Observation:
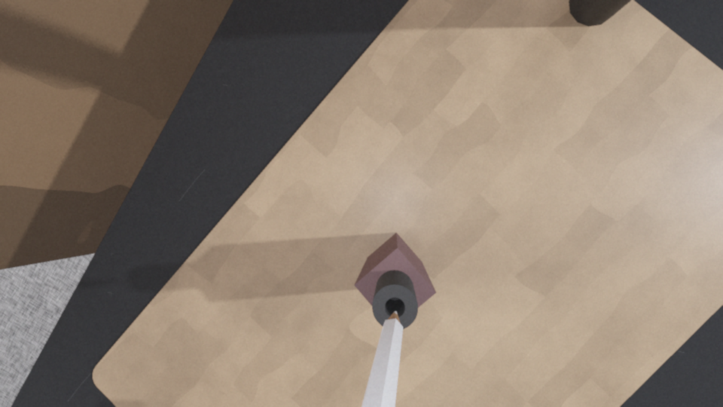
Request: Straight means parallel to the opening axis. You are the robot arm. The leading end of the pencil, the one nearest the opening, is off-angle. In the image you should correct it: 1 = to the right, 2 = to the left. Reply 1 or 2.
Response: 2
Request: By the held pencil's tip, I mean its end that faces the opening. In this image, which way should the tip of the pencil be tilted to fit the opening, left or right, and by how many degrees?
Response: Left, 3.6 degrees
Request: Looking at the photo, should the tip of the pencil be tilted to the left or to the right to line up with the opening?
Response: To the left.
